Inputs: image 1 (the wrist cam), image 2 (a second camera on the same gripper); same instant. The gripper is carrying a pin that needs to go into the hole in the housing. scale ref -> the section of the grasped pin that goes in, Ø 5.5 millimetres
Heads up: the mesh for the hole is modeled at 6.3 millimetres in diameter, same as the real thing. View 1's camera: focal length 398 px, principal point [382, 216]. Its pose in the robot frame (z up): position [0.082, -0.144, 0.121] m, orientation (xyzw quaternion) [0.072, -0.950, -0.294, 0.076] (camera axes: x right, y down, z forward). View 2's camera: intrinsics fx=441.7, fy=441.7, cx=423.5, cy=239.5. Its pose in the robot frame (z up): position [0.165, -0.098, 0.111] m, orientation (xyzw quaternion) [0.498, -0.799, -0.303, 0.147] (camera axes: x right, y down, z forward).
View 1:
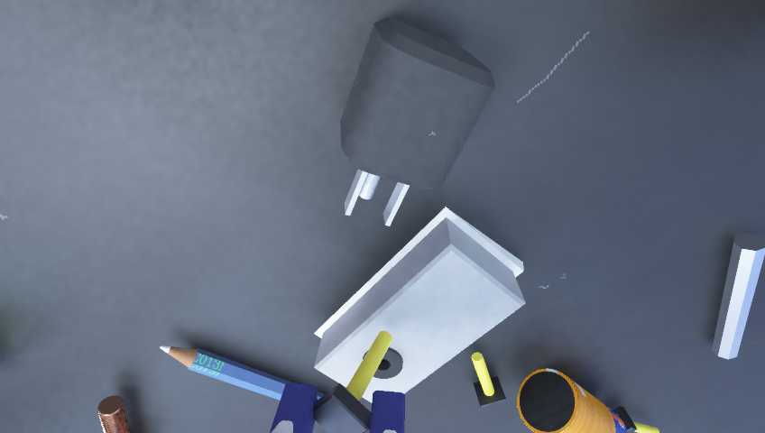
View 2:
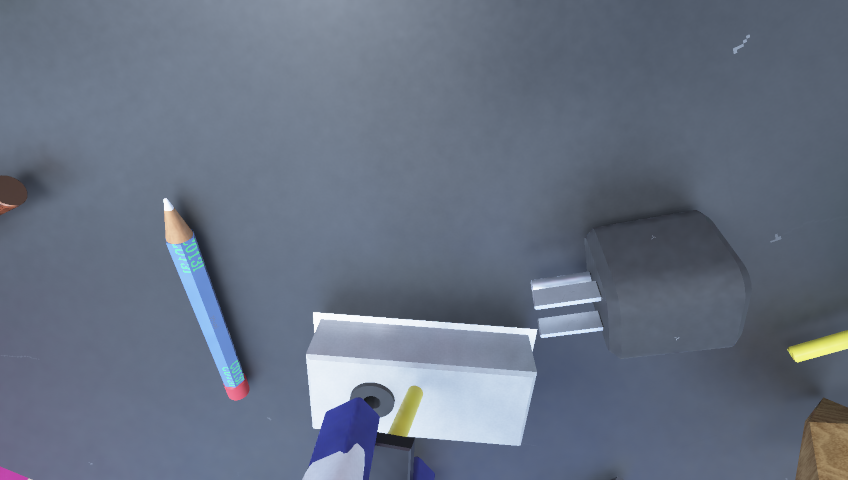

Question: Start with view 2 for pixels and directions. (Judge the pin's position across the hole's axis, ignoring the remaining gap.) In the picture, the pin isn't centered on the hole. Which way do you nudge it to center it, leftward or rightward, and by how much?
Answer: Leftward, 14.5 mm
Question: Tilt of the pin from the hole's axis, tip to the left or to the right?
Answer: Right
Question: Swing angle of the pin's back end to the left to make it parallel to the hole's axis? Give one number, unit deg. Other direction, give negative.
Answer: -10
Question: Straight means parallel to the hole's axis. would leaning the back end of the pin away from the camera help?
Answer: yes
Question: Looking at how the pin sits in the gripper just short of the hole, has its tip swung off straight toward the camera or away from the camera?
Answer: Its tip has swung 15° away from the camera.
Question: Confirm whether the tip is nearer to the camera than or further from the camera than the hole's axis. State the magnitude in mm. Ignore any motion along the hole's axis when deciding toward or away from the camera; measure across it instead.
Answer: 12.6 mm nearer
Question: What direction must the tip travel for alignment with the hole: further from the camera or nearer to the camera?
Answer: Further
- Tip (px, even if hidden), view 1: [385, 336]
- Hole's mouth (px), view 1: [382, 364]
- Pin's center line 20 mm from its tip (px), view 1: [363, 375]
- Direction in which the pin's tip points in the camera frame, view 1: [0.37, -0.38, 0.85]
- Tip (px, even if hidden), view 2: [415, 392]
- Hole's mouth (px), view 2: [371, 402]
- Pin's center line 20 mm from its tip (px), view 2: [400, 427]
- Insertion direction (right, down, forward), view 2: [0.06, -0.46, 0.89]
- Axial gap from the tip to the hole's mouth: 4.3 mm
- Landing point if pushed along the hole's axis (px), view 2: [416, 382]
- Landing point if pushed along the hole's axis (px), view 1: [386, 327]
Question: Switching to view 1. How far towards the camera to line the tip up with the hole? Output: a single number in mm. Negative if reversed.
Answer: -19.2
